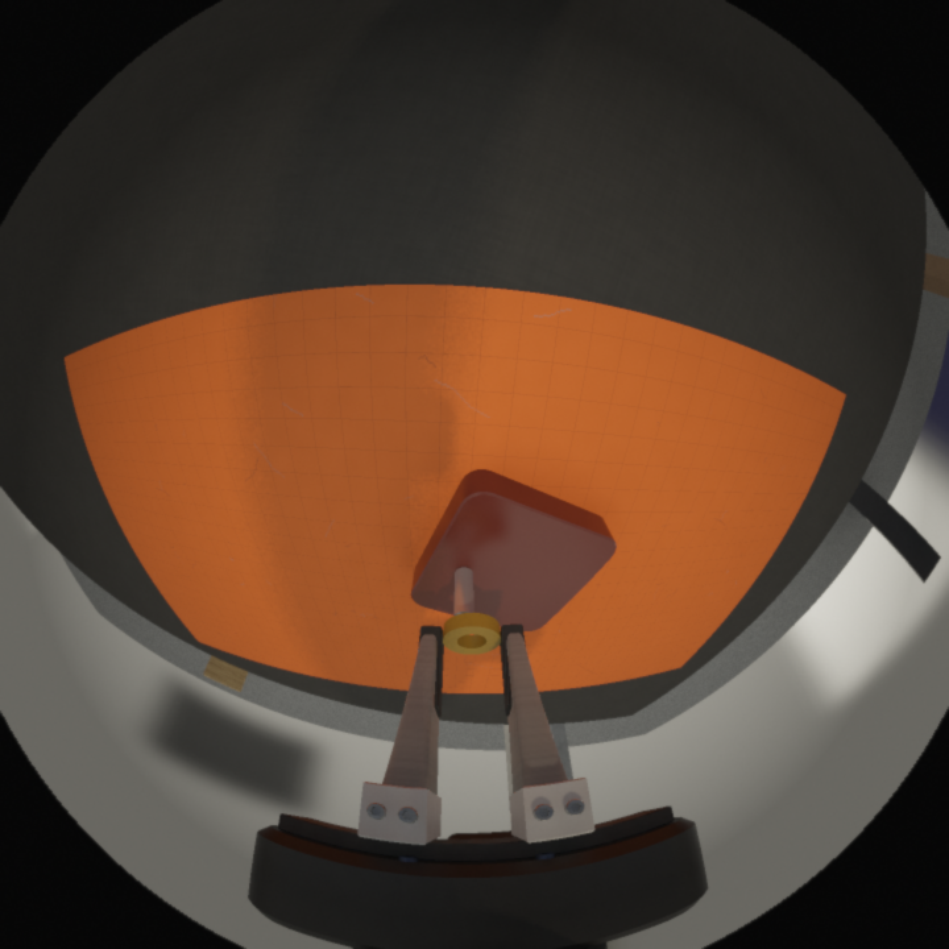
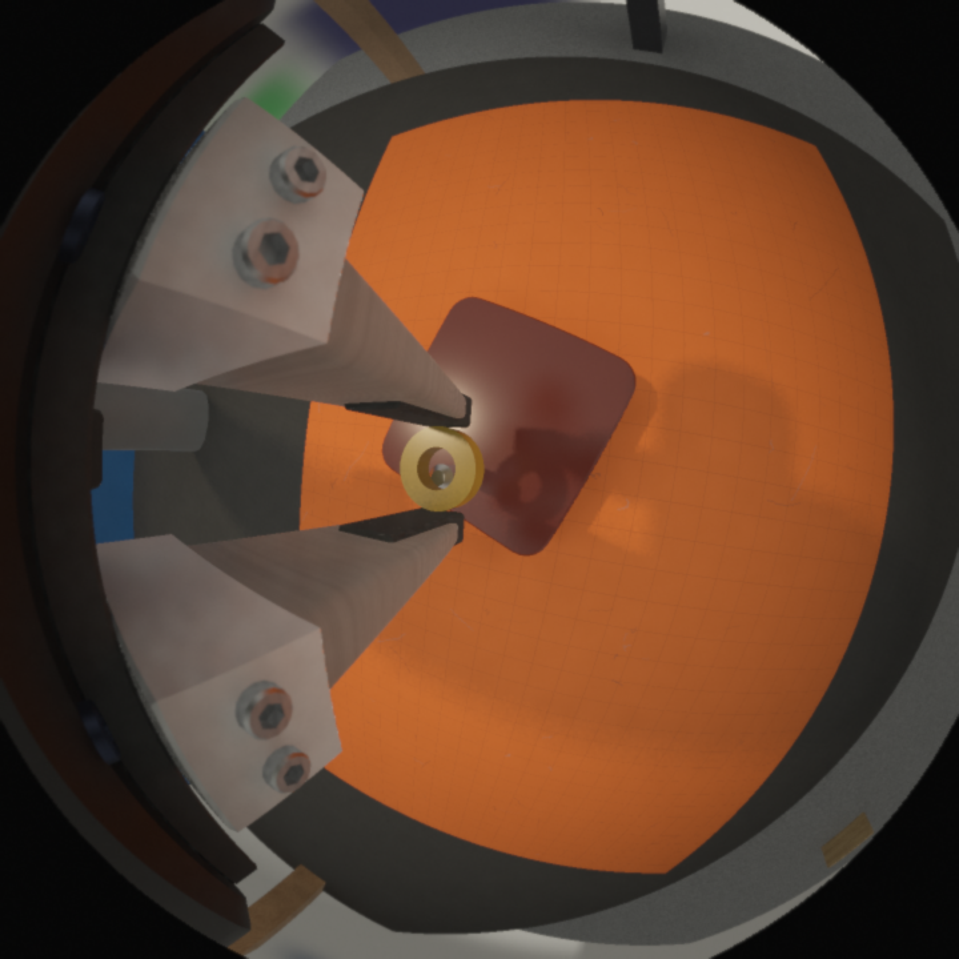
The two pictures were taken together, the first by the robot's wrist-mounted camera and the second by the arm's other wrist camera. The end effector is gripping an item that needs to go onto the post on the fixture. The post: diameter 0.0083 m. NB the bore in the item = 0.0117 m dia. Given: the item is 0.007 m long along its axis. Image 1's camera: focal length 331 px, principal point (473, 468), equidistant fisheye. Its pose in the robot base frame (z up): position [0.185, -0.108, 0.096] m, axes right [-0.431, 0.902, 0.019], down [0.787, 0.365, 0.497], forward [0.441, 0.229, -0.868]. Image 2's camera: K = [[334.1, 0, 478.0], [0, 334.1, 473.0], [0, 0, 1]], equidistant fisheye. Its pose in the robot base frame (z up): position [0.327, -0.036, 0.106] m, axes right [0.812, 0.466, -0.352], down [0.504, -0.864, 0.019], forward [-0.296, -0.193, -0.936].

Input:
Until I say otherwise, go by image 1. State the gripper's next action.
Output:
Shift the item 3.1 mm to the left and 3.3 mm nearer to the camera. Then guide it straight on.
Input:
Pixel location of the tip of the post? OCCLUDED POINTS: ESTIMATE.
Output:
(463, 620)
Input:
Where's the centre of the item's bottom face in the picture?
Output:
(471, 627)
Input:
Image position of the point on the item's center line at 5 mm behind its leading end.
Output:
(471, 637)
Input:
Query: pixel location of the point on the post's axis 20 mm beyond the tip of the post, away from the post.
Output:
(464, 664)
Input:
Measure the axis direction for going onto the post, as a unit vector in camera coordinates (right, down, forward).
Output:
[-0.02, -0.50, 0.87]
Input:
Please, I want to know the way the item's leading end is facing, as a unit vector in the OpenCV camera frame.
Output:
[-0.02, -0.50, 0.87]
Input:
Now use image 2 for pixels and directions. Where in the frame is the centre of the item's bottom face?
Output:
(446, 468)
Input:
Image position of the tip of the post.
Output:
(438, 478)
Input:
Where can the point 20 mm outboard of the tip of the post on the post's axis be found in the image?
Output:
(399, 480)
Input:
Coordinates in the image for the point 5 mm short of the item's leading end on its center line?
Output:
(438, 468)
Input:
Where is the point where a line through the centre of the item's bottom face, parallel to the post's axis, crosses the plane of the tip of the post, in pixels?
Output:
(448, 468)
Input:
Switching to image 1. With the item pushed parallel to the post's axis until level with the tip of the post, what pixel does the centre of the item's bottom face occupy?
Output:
(471, 625)
